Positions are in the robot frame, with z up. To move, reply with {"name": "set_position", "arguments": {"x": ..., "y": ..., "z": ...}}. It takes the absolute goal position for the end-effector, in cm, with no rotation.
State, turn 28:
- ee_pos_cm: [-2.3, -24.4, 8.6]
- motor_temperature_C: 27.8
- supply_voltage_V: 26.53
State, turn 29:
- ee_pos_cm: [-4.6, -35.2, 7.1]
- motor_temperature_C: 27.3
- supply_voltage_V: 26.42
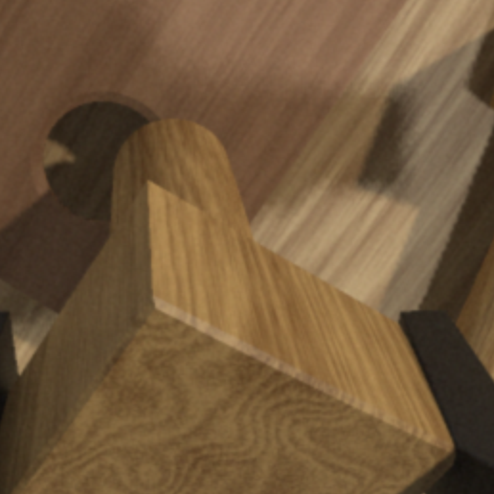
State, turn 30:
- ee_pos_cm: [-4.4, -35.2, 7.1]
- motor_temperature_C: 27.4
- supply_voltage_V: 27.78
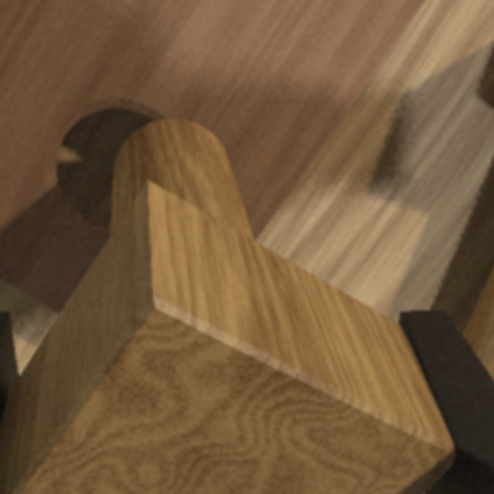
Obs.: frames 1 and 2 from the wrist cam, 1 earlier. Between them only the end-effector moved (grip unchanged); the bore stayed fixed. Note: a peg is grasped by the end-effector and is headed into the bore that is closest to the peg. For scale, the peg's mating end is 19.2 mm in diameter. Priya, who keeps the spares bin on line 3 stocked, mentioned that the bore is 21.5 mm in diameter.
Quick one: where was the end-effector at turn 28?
[-2.3, -24.4, 8.6]
